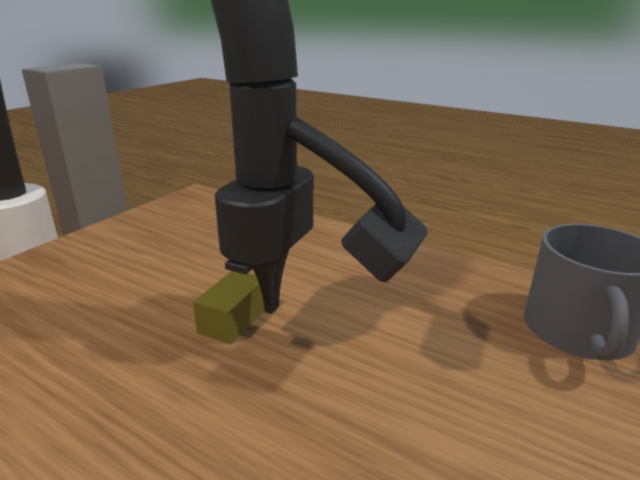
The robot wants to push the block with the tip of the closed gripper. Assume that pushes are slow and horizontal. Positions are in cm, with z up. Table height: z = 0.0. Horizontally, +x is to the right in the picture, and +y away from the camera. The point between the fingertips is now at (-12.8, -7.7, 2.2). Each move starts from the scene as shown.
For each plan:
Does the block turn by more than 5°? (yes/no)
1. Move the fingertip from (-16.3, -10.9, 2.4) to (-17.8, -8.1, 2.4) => yes
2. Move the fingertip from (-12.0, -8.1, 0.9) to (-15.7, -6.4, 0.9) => no
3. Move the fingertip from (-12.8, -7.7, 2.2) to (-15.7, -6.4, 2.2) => no
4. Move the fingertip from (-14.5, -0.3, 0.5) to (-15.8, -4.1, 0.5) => no
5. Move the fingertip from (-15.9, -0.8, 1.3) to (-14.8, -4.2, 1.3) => yes
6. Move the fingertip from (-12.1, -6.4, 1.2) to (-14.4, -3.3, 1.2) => yes
